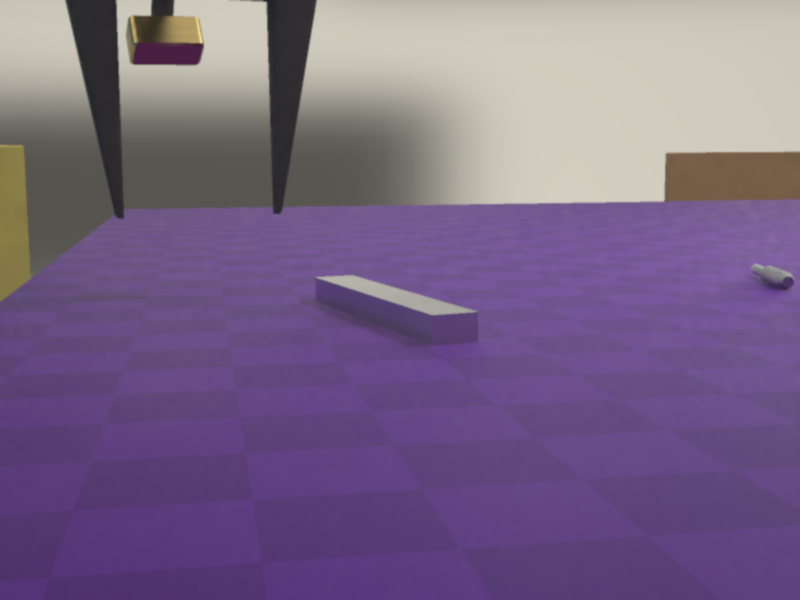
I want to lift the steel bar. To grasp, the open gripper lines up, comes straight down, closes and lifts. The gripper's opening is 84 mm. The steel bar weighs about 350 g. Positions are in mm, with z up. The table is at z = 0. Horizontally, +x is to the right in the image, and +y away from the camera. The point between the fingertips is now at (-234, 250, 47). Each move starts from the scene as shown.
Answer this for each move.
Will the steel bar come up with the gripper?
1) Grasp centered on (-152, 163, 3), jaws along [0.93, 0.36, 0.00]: Yes.
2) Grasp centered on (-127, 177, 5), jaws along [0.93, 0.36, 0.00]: Yes.
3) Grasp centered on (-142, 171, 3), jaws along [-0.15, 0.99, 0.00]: No.
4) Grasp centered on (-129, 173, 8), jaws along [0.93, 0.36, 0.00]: Yes.
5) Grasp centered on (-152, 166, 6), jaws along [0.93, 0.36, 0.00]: Yes.
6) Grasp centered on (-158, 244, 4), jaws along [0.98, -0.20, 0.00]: No.
